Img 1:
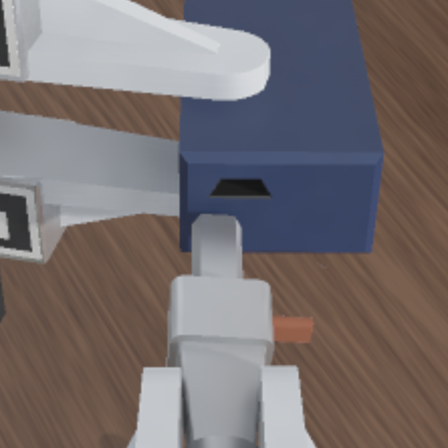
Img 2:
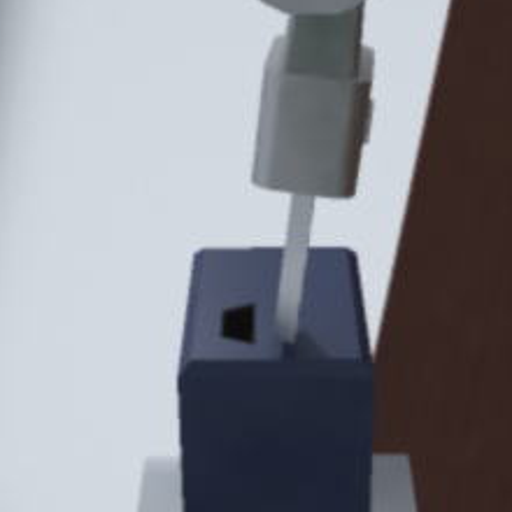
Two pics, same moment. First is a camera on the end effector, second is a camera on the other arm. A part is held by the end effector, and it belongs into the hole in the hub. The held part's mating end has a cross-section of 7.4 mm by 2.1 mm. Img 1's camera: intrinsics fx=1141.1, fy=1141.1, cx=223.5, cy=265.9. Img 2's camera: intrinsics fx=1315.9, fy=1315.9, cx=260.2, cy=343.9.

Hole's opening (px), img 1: (240, 188)
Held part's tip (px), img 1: (217, 219)
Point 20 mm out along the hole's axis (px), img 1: (243, 275)
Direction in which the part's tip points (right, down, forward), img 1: [-0.02, -0.72, 0.69]
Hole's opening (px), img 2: (238, 323)
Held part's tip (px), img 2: (286, 326)
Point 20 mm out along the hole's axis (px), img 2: (234, 132)
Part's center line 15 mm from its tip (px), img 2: (305, 182)
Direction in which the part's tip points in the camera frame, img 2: [-0.11, 0.89, 0.45]
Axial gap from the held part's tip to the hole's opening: 0.13 cm
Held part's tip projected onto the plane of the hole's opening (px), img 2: (286, 338)
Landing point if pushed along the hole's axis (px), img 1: (217, 214)
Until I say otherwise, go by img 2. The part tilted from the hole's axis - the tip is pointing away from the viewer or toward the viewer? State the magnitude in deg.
0.5 degrees toward
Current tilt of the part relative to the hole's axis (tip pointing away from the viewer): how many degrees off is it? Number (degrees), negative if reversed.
-0.5
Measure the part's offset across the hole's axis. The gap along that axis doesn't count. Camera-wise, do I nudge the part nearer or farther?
farther
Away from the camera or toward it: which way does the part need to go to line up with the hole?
away
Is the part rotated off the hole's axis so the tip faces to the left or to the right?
Left
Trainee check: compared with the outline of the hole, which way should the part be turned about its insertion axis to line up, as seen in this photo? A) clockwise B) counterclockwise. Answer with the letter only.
B
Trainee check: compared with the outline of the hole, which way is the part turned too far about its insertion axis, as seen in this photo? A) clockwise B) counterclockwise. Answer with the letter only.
A
